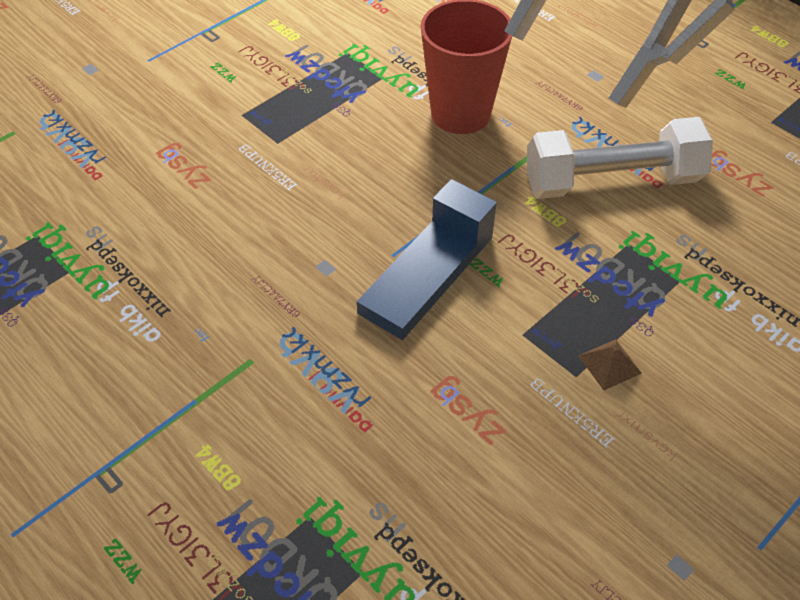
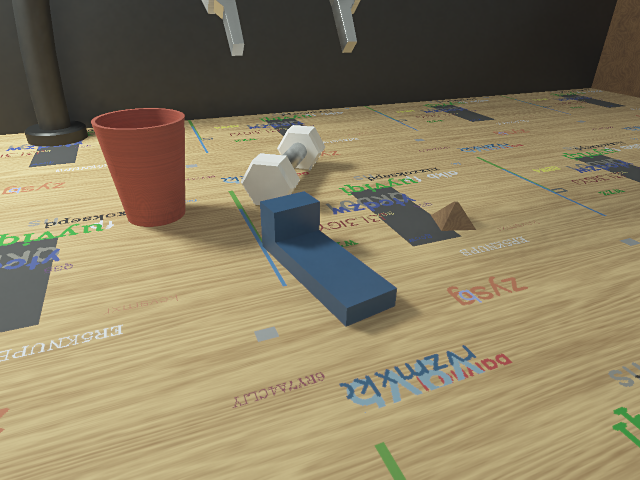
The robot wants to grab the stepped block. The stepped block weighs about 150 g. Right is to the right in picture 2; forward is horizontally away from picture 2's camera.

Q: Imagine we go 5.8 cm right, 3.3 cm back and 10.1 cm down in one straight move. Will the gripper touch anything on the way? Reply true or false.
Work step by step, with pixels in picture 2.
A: Path of the gripper's tip: [295, 48] to [354, 163]
Height above the table: 17.2 cm to 7.1 cm
Nothing is in the way.
Answer: false
